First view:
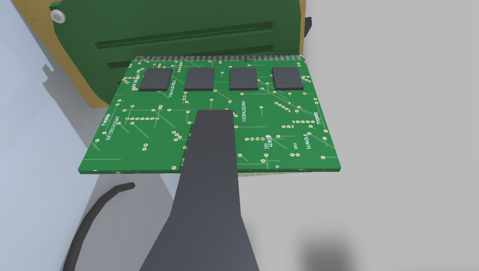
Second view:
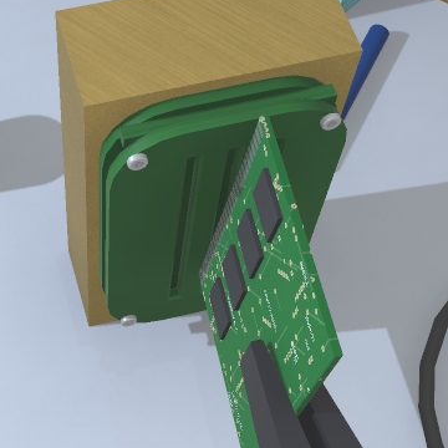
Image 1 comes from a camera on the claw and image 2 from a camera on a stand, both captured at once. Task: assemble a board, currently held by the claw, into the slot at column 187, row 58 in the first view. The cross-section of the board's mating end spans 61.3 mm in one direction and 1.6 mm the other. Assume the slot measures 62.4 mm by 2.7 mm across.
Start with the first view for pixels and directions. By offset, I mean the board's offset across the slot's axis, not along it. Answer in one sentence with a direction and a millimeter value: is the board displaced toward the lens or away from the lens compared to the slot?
It is displaced 3.1 mm toward the lens.
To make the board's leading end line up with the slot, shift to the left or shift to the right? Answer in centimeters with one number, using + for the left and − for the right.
1.11
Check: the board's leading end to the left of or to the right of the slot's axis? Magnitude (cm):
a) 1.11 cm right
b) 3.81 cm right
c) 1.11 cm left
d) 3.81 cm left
a
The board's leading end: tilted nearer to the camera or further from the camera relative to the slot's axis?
Further
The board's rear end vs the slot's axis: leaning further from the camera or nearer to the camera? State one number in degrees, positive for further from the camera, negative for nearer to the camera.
-5
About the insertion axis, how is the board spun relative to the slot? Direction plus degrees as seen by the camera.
CW 7°
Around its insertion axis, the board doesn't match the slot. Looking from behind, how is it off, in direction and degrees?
Clockwise by 7°
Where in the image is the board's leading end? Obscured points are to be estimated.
(219, 57)
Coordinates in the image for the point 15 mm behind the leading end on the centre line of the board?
(217, 80)
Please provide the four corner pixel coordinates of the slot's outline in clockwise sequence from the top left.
(105, 64), (272, 45), (273, 52), (109, 69)
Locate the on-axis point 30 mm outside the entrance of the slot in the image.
(176, 117)
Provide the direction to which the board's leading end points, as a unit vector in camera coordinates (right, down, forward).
[-0.01, -0.71, 0.70]
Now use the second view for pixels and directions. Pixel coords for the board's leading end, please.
(229, 202)
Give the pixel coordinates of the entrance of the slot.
(220, 228)
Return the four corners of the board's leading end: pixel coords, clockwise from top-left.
(259, 117), (266, 117), (205, 270), (198, 271)
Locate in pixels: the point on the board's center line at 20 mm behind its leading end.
(250, 281)
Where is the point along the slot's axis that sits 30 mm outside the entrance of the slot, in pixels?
(261, 344)
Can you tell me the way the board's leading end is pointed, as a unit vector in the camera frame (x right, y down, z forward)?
[-0.16, -0.86, 0.49]
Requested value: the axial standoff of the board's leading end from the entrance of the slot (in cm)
0.04
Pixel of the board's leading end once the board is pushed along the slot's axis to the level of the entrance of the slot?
(228, 201)
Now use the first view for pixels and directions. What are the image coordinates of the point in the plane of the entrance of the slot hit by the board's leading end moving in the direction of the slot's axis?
(219, 56)
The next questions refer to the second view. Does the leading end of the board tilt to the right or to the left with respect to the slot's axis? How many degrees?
4° right
